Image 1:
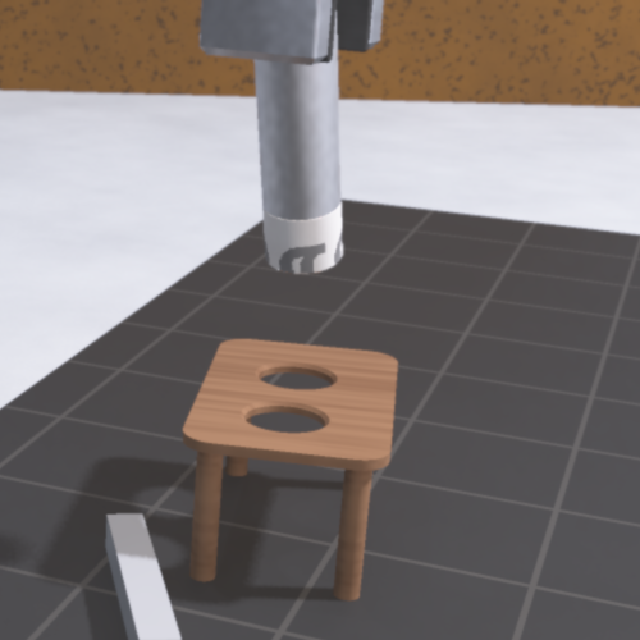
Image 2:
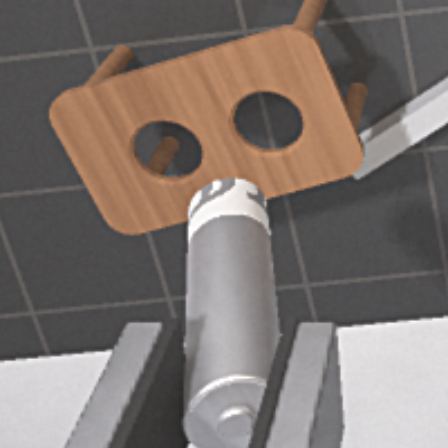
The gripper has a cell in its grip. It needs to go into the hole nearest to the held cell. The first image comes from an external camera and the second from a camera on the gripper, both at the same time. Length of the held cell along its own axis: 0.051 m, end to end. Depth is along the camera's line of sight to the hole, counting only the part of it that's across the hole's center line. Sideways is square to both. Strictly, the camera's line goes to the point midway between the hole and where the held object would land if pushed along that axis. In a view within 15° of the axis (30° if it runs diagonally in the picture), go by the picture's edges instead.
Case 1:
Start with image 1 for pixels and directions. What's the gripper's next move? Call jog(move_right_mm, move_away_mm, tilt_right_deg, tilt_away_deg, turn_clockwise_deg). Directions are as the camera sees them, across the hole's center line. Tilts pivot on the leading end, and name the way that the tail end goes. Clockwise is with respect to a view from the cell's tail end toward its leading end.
jog(-1.1, 0.4, 6, 15, 0)
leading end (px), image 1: (303, 256)
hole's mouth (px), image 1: (285, 416)
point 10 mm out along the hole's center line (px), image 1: (289, 368)
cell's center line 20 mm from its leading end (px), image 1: (299, 159)
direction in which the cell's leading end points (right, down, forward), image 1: [0.12, 0.84, 0.53]
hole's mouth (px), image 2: (267, 124)
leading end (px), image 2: (228, 209)
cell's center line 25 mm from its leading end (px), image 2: (231, 298)
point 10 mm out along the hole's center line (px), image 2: (256, 149)
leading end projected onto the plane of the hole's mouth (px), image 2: (266, 120)
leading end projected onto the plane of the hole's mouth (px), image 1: (290, 417)
